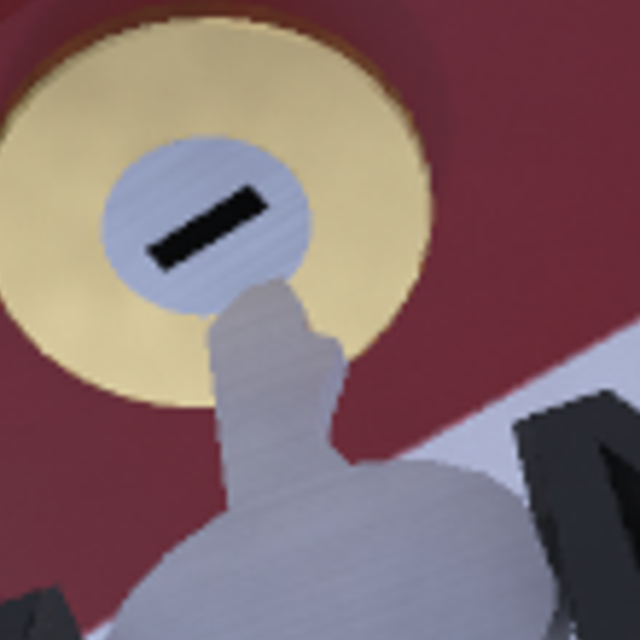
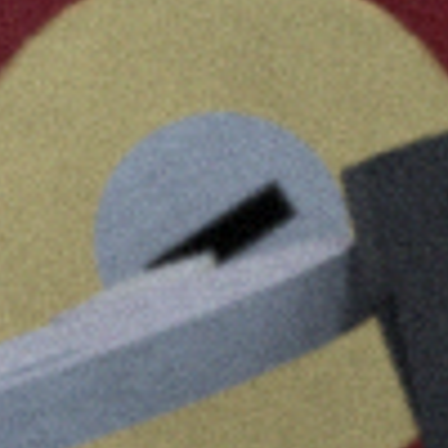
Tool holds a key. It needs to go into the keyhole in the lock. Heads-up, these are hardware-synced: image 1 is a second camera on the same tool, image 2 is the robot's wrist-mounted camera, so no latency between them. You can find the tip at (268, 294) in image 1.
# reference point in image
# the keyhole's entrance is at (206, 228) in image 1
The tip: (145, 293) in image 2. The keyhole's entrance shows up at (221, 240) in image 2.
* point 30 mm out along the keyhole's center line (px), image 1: (228, 501)
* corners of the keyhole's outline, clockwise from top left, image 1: (143, 249), (250, 182), (270, 207), (164, 273)
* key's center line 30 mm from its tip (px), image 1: (317, 584)
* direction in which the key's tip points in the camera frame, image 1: [-0.10, -0.64, 0.76]
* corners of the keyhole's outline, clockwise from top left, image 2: (143, 265), (275, 178), (299, 214), (167, 302)
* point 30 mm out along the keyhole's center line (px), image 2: (199, 273)
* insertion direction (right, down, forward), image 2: [0.08, -0.10, 0.99]
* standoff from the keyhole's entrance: 12 mm
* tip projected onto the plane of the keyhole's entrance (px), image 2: (157, 279)
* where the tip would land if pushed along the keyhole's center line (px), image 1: (258, 198)
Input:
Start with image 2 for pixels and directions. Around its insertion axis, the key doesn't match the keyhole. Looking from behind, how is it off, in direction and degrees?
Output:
Clockwise by 14°
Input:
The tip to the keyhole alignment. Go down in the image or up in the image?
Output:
up
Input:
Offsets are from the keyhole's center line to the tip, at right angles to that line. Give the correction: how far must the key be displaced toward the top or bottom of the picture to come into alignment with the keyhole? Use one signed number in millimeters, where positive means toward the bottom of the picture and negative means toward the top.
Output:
-2 mm
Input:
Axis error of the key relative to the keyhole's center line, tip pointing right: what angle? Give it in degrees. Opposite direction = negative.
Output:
+2
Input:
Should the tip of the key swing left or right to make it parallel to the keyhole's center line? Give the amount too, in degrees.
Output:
left, 2 degrees
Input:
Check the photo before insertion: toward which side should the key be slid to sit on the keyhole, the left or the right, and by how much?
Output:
The right, 4 mm
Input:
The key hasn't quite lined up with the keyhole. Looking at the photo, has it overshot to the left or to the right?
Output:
It has overshot to the left.
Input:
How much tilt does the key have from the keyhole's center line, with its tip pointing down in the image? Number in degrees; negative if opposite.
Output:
-2
